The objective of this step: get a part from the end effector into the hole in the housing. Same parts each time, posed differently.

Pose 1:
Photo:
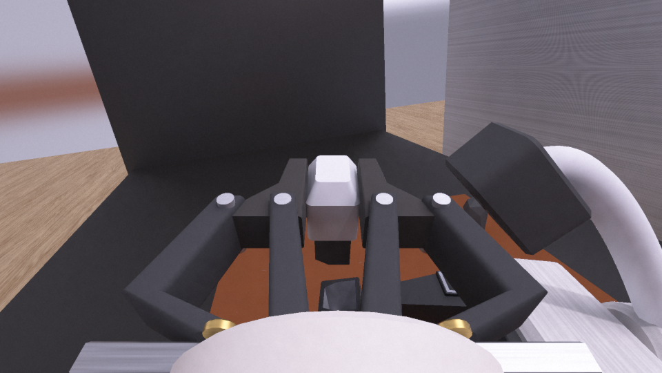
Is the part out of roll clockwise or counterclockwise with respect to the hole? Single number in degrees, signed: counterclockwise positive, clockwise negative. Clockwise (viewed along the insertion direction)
1
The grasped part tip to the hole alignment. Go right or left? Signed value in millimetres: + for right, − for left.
-1
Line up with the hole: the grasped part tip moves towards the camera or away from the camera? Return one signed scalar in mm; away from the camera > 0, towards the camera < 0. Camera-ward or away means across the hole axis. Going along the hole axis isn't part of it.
-4
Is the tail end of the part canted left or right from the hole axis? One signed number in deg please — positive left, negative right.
-7
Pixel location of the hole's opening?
[339, 295]
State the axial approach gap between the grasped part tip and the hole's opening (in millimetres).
20 mm

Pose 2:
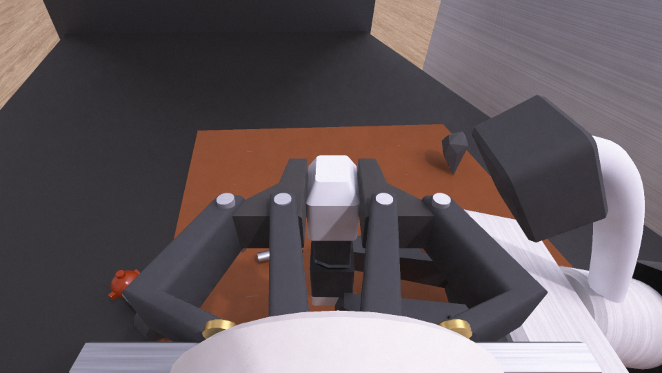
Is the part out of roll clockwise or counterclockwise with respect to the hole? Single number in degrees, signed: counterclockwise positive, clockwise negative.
0
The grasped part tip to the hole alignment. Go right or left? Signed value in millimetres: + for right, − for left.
0
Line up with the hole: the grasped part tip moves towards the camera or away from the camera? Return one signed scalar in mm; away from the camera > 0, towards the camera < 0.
0
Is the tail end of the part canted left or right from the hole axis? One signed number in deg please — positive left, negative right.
0
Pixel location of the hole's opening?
[332, 249]
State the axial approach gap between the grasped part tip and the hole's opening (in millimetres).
1 mm

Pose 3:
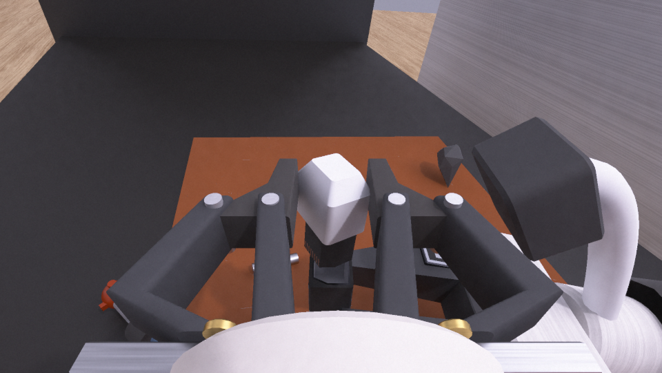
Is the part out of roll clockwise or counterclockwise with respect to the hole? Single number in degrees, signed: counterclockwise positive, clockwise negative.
31
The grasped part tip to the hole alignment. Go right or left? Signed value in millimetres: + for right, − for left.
2
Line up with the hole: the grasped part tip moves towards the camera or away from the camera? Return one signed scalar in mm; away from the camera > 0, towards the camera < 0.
-2
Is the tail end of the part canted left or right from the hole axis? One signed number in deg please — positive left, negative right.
-3
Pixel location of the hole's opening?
[330, 264]
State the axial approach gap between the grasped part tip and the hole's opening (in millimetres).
6 mm

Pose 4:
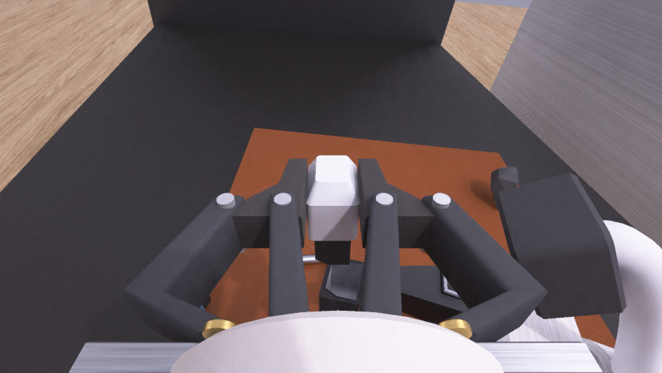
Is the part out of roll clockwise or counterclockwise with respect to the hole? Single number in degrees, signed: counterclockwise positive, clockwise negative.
13
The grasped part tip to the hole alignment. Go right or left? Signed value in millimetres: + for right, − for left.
6
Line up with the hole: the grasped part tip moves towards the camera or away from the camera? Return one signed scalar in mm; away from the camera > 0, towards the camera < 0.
-2
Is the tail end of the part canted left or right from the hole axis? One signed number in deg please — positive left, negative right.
1
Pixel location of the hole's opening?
[343, 278]
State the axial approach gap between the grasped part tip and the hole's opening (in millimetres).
17 mm

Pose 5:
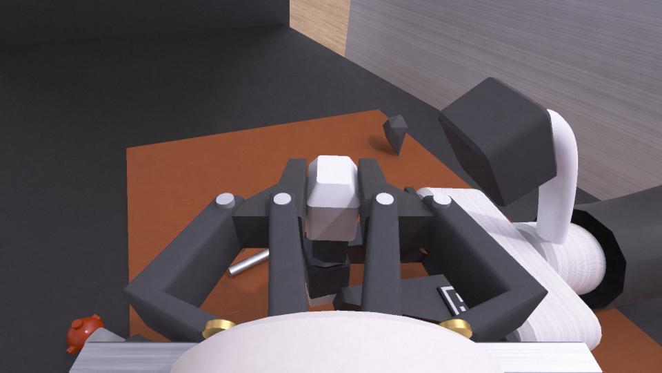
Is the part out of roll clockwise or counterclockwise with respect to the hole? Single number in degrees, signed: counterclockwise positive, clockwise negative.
-15
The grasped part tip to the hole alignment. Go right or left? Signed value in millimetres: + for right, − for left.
-2
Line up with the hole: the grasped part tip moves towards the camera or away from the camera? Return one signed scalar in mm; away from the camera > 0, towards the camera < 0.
-1
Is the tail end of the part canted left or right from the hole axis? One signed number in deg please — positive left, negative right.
-2
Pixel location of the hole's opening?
[323, 249]
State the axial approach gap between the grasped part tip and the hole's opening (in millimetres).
2 mm

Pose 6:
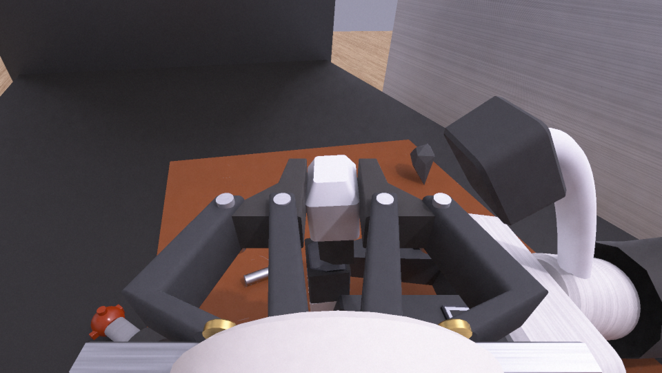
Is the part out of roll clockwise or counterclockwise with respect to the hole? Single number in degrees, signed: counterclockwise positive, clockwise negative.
-7
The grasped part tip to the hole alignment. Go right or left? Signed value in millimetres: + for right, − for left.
-4
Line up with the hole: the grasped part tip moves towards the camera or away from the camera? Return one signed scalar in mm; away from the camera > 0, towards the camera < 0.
2
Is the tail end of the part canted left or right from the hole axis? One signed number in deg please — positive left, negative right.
3
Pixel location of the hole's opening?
[326, 254]
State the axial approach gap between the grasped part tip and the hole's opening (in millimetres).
6 mm

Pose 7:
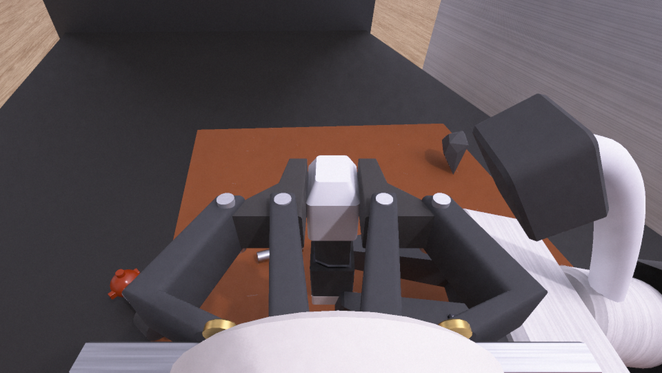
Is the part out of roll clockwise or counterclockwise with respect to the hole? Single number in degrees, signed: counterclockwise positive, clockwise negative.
0
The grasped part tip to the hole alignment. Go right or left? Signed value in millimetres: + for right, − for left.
0
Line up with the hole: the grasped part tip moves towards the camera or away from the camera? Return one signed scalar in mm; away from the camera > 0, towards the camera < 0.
0
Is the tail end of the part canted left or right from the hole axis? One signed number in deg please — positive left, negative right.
0
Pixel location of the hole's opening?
[332, 248]
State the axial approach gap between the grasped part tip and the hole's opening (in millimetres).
1 mm

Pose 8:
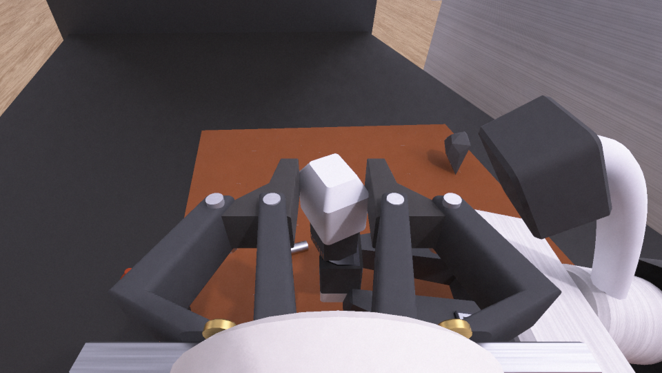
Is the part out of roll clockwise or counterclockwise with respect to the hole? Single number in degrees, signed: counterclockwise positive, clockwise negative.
28
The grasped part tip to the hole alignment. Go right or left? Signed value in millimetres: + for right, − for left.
4
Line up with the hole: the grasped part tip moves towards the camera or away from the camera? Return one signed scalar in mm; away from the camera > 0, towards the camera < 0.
0
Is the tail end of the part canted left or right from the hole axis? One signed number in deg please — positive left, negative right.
0
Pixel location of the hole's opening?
[340, 247]
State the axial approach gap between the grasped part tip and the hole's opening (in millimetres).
2 mm
